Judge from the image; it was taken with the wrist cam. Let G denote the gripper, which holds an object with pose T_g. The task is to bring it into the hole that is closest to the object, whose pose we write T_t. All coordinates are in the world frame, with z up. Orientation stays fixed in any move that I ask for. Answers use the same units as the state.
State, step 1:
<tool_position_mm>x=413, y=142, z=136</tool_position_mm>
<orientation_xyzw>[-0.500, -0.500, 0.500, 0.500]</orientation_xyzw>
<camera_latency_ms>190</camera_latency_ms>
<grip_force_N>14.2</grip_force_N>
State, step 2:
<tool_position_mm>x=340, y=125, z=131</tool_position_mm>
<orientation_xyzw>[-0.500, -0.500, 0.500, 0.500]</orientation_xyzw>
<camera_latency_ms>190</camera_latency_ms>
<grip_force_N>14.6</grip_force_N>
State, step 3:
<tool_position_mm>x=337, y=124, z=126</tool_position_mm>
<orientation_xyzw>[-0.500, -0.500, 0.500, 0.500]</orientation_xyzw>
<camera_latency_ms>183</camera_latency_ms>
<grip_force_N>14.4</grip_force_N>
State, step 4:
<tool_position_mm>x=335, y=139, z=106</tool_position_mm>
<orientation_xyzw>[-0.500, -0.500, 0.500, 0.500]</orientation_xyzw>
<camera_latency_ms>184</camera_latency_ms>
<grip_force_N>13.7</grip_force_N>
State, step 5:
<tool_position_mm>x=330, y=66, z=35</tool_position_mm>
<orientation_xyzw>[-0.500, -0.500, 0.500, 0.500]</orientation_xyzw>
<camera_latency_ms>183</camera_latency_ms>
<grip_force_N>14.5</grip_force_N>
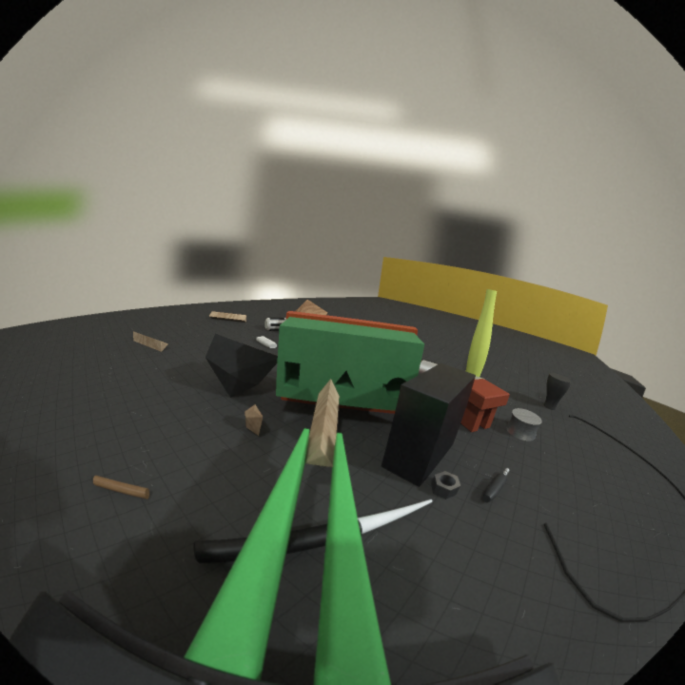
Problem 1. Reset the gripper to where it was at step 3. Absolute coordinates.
x=337, y=124, z=126
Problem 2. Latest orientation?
[-0.500, -0.500, 0.500, 0.500]
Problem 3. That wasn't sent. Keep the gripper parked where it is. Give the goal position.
x=330, y=66, z=35
